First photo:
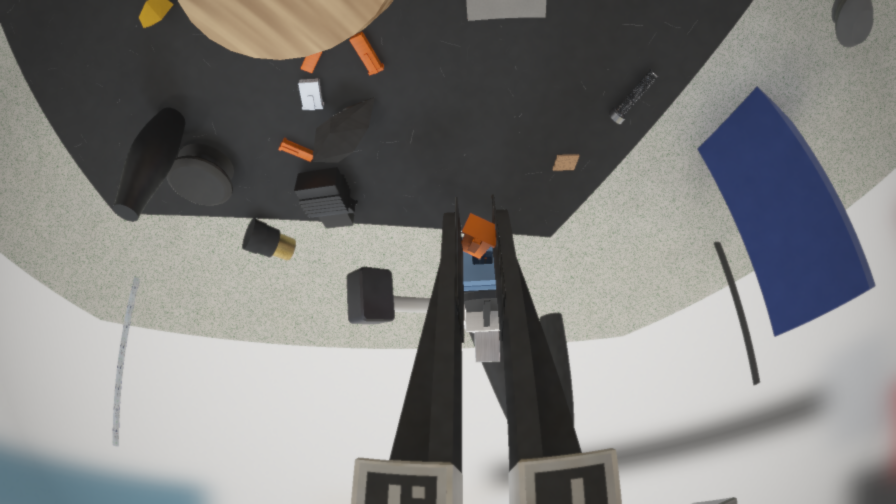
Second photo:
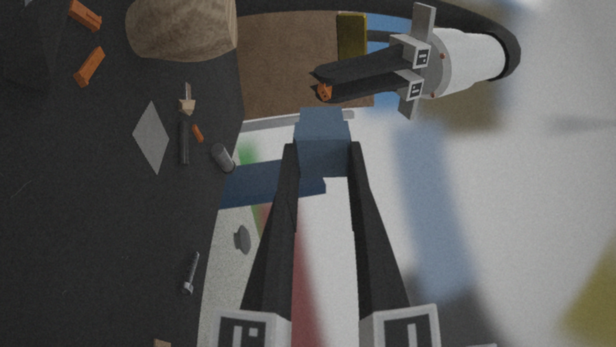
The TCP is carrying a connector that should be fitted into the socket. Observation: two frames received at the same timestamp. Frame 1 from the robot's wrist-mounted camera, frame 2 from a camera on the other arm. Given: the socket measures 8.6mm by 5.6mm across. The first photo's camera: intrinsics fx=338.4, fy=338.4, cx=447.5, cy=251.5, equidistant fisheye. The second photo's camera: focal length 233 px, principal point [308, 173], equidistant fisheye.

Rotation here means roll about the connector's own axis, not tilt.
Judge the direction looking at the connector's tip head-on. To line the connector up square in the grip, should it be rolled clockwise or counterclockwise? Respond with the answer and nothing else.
clockwise
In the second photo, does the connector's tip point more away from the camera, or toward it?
toward
